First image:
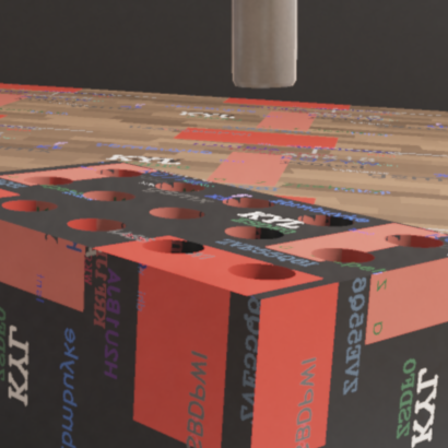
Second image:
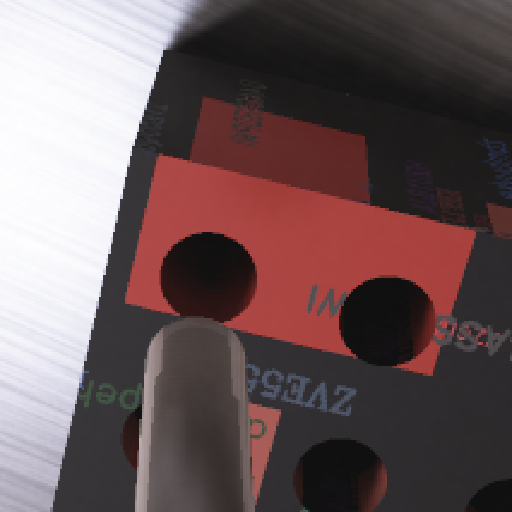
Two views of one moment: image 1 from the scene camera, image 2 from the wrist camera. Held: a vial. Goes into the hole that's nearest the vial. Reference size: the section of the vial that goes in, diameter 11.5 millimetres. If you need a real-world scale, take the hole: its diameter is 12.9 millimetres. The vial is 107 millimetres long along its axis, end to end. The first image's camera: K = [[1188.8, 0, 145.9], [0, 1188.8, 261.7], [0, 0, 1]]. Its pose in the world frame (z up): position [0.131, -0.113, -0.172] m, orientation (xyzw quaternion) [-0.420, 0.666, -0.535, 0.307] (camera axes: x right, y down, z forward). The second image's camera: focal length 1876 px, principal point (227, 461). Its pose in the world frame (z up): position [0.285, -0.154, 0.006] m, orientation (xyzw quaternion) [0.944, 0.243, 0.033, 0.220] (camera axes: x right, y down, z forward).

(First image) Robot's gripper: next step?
Swing the vial's tail end 4° to the right, pivoting on its tip. Move the vial 2 mm to the right and 2 mm further from the camera. Then push it straight in.
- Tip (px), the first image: (264, 85)
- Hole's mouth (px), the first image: (261, 271)
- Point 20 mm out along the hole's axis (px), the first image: (268, 167)
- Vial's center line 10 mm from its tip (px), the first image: (264, 29)
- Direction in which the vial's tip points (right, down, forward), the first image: [0.02, 0.97, 0.23]
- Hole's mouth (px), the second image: (208, 278)
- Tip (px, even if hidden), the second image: (196, 360)
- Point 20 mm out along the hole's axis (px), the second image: (199, 334)
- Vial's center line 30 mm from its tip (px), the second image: (195, 469)
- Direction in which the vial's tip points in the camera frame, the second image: [-0.01, -0.41, 0.91]
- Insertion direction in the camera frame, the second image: [0.05, -0.43, 0.90]
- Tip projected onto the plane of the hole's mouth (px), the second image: (212, 258)
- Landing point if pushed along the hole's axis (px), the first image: (251, 274)
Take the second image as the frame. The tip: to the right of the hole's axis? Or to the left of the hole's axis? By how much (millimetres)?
0 mm
